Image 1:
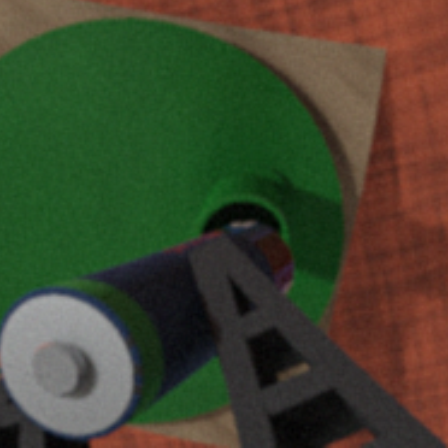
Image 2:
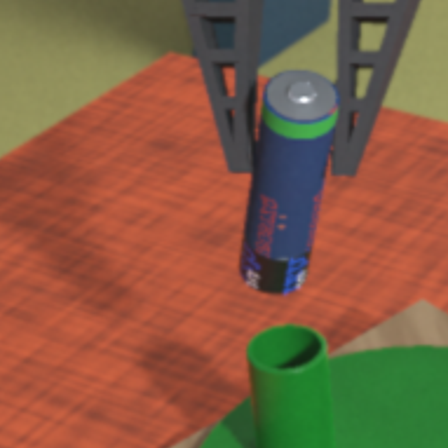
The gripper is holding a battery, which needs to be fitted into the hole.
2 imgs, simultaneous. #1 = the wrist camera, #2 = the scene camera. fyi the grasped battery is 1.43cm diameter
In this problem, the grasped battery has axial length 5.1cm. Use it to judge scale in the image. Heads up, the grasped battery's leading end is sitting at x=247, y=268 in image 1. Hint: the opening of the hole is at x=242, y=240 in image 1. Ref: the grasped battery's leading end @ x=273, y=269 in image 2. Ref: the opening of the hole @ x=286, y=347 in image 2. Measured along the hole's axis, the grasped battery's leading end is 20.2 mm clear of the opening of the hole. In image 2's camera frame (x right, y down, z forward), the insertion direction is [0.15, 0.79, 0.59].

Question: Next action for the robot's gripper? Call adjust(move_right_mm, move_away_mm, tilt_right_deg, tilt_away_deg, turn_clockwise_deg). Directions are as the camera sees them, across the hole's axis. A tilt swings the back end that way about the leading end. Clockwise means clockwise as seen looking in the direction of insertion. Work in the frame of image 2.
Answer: adjust(1.1, -0.3, -10, 15, 0)
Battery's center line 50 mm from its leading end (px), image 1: x=62, y=366
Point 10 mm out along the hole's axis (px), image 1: x=241, y=254
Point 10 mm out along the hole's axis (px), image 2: x=282, y=309
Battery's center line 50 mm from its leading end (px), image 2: x=301, y=95
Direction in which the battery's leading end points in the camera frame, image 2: [-0.01, 0.62, 0.79]
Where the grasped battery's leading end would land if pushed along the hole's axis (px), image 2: x=280, y=347
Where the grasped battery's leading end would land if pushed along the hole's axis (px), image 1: x=248, y=237
